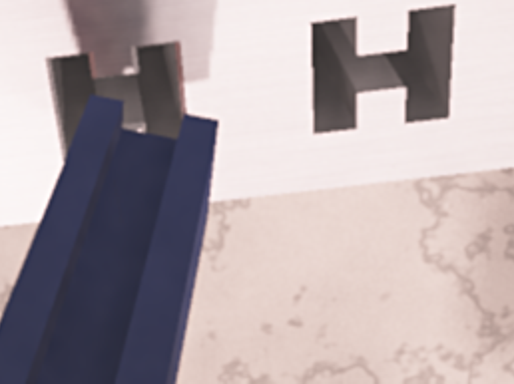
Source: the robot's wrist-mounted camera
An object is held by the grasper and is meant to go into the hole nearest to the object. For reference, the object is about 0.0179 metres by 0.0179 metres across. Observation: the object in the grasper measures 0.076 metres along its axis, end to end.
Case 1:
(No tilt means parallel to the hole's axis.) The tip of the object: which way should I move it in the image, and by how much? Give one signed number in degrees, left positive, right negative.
18°
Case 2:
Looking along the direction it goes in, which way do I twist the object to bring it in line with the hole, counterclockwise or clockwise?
Twist it 9° counterclockwise.
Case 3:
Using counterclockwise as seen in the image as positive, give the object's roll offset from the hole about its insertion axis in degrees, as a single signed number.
-9
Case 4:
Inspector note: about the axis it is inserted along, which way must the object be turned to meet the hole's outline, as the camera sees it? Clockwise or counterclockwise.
counterclockwise
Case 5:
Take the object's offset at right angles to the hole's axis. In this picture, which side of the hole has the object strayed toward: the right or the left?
It has strayed toward the right.
